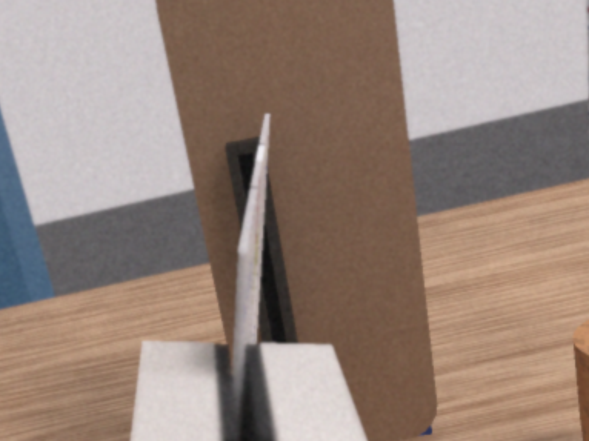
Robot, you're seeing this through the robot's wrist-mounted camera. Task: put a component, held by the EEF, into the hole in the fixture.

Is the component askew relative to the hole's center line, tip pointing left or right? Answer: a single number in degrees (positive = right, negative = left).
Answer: -1.3
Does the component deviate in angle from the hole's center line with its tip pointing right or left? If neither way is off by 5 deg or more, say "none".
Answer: none
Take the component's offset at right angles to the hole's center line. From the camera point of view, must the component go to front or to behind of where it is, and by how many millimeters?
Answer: To behind, 9.6 mm
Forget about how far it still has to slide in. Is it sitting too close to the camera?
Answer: Yes
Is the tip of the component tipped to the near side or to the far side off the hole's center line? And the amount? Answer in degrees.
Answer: far side, 0.5 deg
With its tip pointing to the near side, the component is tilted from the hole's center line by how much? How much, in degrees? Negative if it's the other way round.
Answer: -0.5
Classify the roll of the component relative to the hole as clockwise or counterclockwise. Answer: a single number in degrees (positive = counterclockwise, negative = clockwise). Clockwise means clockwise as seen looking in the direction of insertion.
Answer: -13.3
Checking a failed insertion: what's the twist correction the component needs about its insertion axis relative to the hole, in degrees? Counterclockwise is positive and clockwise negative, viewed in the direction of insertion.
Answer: 13.3°
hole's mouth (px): [268, 282]
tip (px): [259, 248]
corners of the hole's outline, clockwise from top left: [237, 156], [251, 153], [295, 395], [282, 397]
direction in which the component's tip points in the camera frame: [0.13, -0.46, 0.88]
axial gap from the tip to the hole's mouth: 0.66 cm
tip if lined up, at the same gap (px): [266, 293]
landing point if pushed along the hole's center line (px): [261, 238]
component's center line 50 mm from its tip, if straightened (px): [239, 345]
